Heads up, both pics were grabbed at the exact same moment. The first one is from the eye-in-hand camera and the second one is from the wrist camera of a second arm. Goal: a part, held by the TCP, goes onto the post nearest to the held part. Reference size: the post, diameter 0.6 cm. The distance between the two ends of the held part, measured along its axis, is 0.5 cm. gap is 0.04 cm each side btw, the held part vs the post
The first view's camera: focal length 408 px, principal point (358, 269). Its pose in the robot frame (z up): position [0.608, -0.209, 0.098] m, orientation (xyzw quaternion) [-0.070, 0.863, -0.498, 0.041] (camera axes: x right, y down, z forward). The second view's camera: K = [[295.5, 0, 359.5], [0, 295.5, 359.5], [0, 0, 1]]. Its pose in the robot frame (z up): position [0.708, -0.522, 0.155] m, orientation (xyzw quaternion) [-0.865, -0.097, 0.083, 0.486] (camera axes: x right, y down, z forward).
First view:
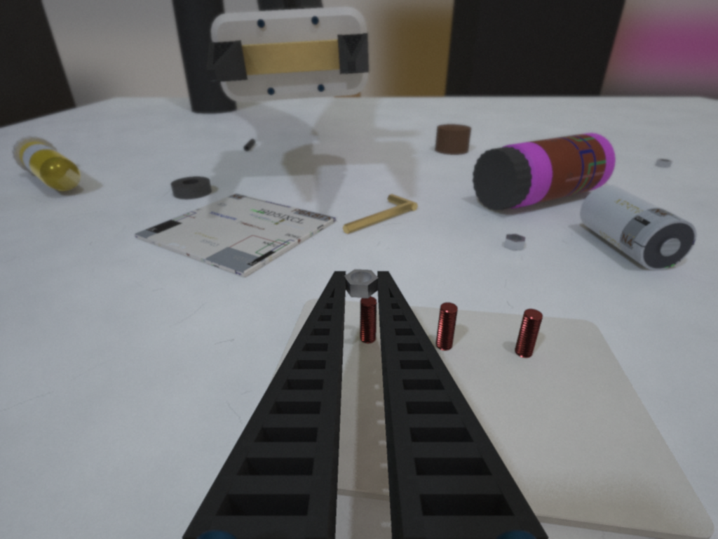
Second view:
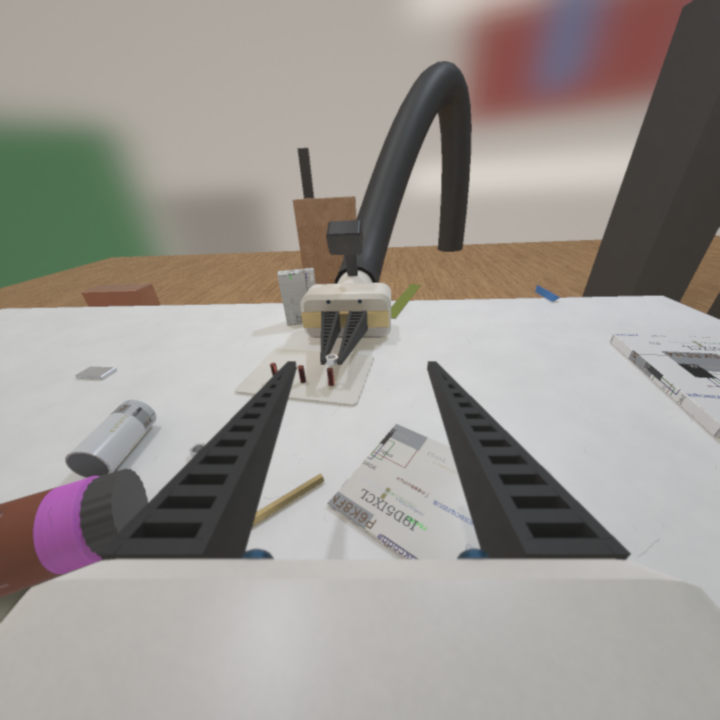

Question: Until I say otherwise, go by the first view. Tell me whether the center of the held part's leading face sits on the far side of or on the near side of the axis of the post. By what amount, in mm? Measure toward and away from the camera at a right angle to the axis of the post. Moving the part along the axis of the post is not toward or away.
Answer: near side, 2.2 mm

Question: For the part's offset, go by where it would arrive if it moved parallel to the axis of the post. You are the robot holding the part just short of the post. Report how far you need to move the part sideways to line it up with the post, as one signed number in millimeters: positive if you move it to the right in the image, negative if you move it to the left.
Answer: +2.4 mm

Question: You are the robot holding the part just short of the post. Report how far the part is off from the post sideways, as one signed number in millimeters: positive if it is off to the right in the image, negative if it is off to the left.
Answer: -2.4 mm
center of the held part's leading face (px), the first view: (361, 290)
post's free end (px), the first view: (368, 300)
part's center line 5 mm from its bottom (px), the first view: (361, 277)
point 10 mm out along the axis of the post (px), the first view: (368, 275)
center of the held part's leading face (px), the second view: (332, 362)
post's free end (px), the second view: (329, 368)
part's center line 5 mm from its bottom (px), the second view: (331, 357)
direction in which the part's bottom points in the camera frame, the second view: [0.03, 0.86, 0.51]
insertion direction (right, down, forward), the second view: [0.05, 0.86, 0.51]
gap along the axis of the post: 5.5 mm
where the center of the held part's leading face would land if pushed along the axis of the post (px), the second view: (332, 367)
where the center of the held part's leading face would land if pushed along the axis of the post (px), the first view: (361, 304)

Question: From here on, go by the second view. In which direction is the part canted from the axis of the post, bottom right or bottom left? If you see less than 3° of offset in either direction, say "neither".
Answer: neither

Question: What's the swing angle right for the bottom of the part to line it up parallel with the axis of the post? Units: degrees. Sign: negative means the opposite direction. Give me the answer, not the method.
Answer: 1.4
